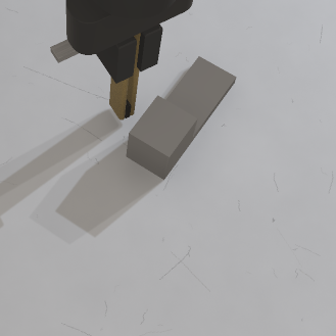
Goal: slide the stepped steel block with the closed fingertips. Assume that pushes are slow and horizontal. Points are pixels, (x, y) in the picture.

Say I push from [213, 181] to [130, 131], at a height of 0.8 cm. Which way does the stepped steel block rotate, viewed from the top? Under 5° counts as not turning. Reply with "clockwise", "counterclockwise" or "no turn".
clockwise
